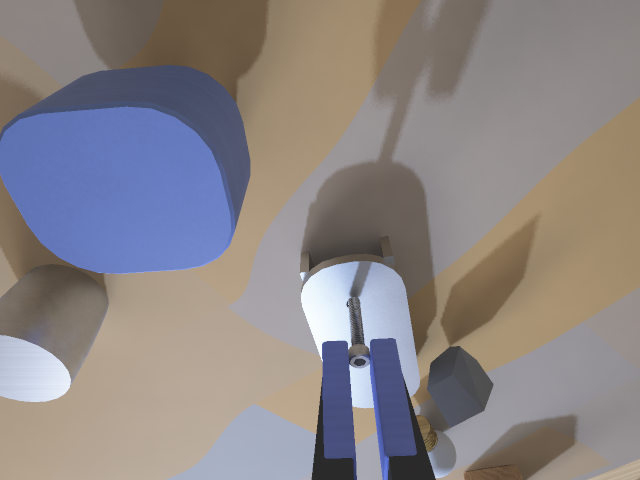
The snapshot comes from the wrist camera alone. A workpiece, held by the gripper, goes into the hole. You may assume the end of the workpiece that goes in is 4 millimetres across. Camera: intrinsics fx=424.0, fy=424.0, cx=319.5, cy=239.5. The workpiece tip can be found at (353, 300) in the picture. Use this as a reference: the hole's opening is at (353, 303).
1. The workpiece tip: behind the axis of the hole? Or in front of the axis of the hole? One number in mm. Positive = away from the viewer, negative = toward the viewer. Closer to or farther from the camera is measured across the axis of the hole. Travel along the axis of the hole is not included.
-2.4

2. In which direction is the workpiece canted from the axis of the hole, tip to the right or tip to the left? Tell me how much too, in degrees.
0°

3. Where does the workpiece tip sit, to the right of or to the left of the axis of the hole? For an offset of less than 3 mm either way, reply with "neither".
neither

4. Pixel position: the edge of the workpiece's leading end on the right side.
(360, 300)

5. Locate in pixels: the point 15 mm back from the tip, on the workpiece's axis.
(357, 336)

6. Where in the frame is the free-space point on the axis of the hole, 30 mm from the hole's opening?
(360, 381)

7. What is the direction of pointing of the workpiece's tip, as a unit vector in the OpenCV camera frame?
[0.00, -0.58, 0.81]

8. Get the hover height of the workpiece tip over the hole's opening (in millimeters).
1.1

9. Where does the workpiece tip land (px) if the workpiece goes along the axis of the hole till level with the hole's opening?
(353, 298)

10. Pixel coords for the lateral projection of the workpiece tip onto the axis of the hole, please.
(353, 306)
